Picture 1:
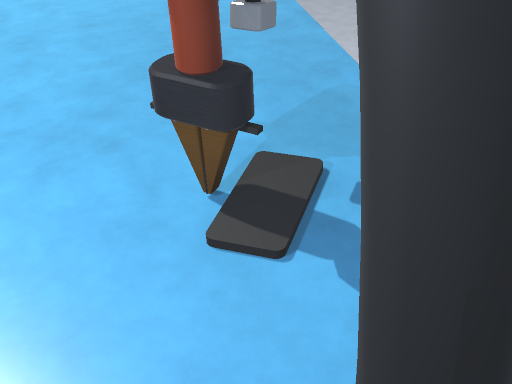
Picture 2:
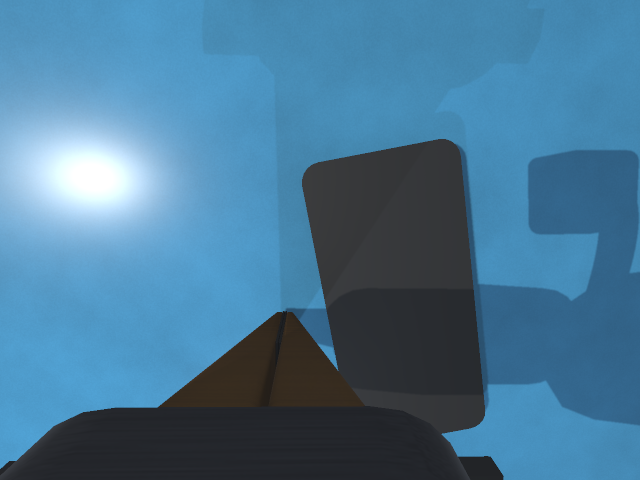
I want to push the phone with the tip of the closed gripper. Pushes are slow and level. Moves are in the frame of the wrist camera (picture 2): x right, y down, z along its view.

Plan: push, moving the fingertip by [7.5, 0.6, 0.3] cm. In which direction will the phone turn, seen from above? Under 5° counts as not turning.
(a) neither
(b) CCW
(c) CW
b
